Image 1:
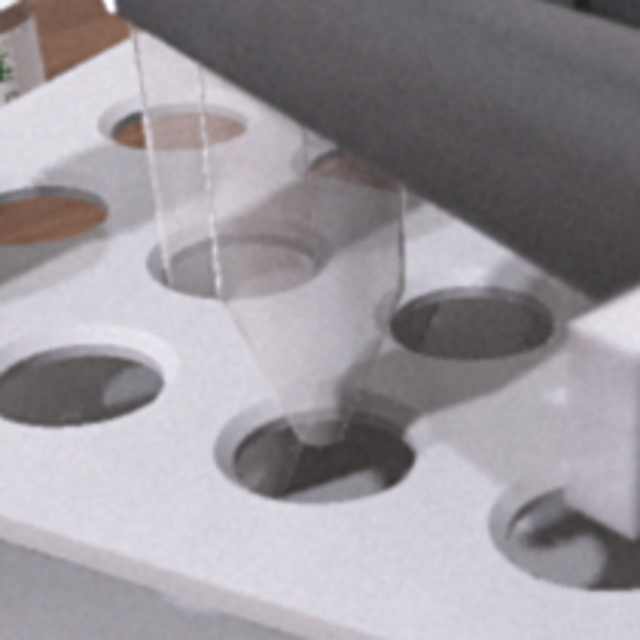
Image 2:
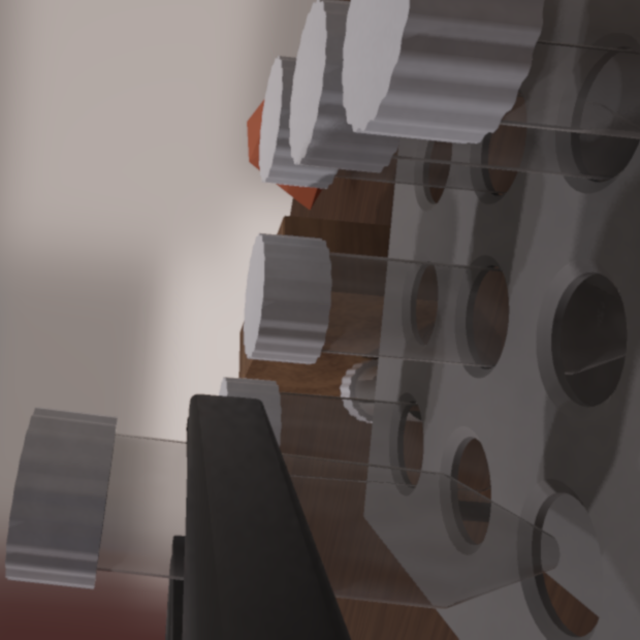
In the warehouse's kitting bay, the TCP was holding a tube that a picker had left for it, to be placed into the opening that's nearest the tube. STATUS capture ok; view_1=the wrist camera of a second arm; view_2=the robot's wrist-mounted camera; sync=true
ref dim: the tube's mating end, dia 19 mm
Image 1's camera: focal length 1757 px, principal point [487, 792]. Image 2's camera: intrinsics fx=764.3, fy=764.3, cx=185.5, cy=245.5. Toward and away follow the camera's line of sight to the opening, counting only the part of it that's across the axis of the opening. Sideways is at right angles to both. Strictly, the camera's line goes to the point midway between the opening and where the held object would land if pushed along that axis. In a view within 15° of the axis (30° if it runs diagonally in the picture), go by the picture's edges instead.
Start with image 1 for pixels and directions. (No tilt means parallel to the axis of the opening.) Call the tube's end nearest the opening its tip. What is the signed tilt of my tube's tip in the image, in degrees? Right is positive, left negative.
-2°
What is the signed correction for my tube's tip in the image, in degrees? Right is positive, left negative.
2°
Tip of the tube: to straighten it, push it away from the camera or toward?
Away
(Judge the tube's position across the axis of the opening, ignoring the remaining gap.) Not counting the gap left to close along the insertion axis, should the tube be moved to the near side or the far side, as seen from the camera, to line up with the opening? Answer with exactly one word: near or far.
near
